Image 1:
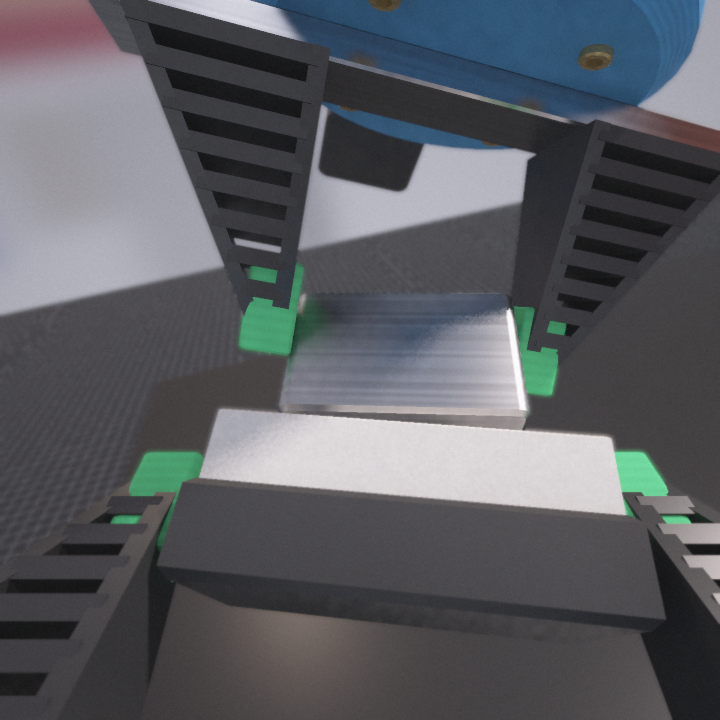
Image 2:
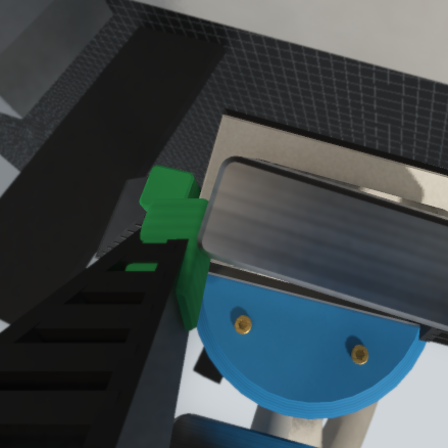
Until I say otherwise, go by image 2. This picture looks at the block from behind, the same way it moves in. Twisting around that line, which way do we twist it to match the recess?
Counterclockwise.

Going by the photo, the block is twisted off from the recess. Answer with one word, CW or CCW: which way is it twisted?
CW

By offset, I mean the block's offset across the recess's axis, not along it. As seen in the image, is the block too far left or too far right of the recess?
Too far left

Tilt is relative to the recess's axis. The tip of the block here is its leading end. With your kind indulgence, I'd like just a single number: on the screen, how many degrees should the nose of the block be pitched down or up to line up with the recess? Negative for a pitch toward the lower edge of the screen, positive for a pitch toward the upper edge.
+4°

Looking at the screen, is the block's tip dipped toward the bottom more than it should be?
Yes

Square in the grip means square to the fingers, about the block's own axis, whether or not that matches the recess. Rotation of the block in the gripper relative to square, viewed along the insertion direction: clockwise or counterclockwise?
Clockwise

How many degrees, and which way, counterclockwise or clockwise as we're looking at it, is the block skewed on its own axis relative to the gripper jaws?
17 degrees clockwise

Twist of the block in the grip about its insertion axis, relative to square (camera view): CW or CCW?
CW
